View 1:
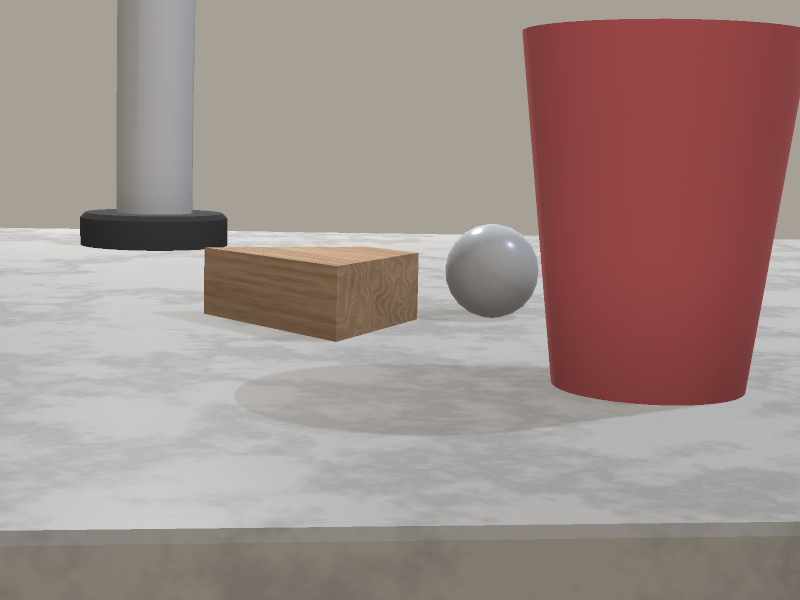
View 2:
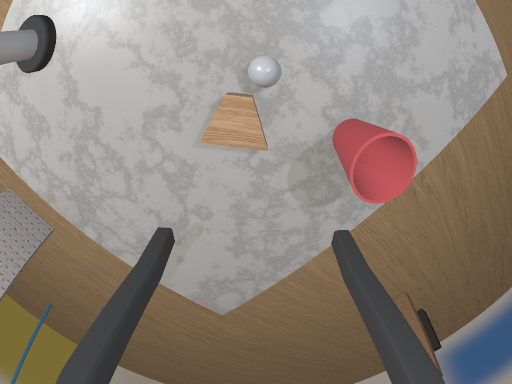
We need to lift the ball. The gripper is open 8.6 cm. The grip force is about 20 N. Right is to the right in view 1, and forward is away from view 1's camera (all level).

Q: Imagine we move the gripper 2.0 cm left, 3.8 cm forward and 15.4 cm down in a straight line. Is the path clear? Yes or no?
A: Yes
